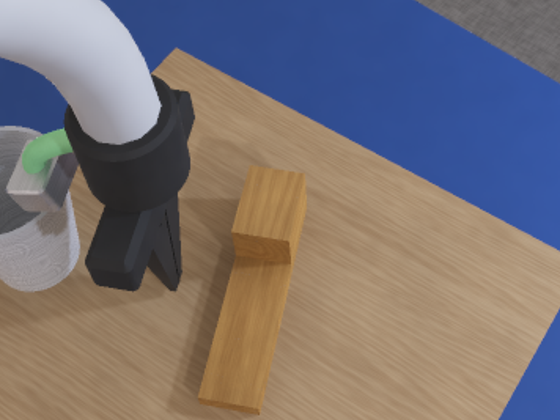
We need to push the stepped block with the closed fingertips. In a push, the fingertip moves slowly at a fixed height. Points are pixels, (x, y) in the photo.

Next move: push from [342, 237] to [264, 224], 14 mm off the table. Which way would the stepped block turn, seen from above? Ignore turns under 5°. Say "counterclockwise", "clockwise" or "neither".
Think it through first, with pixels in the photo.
In the photo, it goes mostly left.
The center of mass is at [263, 256].
The push's line passes above the center of mass.
Pushing left, above the center of mass, turns it counterclockwise.
Answer: counterclockwise
